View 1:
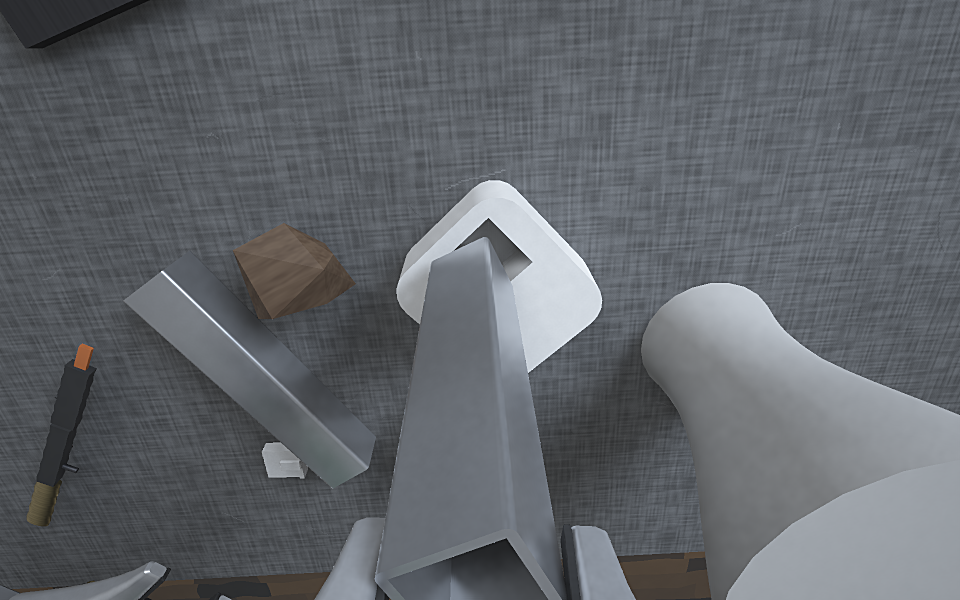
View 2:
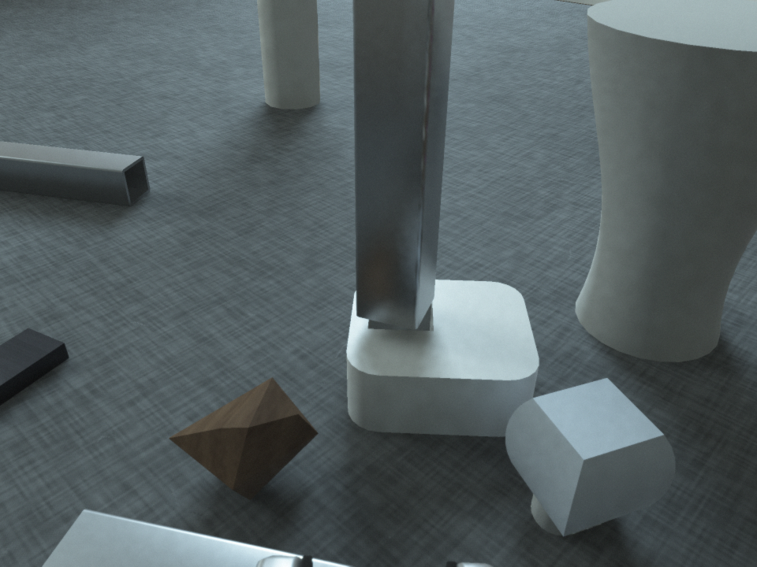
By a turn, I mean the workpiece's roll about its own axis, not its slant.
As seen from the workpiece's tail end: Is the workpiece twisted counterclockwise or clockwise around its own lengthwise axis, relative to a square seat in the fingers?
counterclockwise
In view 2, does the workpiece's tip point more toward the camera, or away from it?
away
